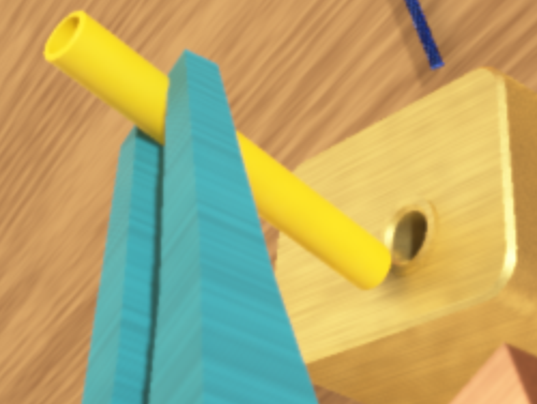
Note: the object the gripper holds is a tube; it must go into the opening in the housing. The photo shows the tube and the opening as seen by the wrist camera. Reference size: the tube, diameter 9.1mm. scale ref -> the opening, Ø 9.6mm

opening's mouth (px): (405, 234)
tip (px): (370, 266)
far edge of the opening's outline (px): (390, 227)
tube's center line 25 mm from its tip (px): (281, 198)
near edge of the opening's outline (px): (420, 240)
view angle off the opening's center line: 52 deg
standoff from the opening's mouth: 2 mm
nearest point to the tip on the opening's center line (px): (396, 229)
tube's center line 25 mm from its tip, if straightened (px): (263, 215)
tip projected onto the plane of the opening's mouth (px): (380, 270)
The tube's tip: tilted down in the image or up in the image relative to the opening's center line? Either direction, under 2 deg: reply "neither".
down
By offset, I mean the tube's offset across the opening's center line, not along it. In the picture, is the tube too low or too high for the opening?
It's too low in the picture.
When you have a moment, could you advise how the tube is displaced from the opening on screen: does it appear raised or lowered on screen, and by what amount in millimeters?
Lowered, 8 mm
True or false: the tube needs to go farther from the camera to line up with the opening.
False
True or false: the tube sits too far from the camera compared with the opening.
True
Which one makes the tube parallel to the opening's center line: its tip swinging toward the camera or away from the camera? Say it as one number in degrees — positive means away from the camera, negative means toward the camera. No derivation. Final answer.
-6
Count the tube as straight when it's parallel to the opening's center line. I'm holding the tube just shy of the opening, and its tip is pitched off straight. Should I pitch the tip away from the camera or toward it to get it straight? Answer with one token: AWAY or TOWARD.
TOWARD
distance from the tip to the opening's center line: 8 mm
